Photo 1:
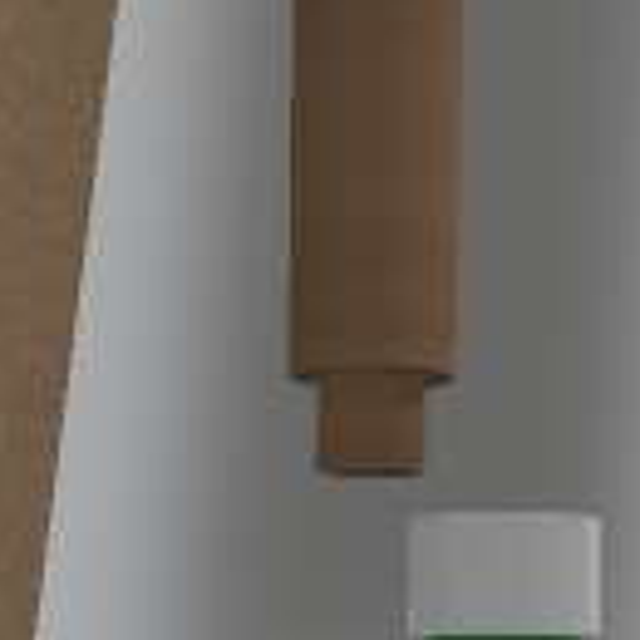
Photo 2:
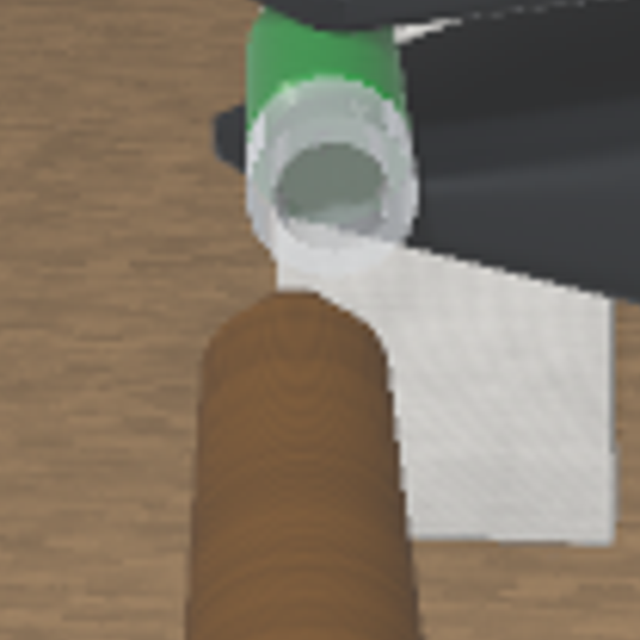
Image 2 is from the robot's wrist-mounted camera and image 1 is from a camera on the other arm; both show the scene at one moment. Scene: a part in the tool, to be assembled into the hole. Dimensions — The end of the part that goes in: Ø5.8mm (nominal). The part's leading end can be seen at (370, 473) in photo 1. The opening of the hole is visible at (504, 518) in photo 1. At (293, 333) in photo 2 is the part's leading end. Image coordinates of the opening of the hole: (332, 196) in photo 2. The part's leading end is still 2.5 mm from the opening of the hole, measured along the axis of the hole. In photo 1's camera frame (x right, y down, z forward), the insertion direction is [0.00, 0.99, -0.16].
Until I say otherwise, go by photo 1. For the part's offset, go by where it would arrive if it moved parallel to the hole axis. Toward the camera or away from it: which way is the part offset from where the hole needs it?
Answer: Away
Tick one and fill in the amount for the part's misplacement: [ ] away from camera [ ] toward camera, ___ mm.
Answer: Away from camera, 2.6 mm
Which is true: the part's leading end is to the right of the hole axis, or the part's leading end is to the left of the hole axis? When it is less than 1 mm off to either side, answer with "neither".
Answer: Left
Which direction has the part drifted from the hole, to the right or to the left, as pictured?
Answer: It has drifted to the left.
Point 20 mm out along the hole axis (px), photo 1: (506, 141)
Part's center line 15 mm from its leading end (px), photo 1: (375, 195)
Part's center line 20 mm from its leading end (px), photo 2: (299, 506)
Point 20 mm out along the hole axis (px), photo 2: (343, 353)
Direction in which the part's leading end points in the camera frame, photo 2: [-0.05, -0.34, 0.94]
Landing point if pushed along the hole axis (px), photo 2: (292, 313)
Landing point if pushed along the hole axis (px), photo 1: (369, 521)
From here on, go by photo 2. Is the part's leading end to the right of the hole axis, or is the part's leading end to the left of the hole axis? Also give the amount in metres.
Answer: Left, 0.0026 m
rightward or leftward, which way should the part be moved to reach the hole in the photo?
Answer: rightward
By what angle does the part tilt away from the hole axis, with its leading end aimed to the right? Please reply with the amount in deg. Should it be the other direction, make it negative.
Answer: 0
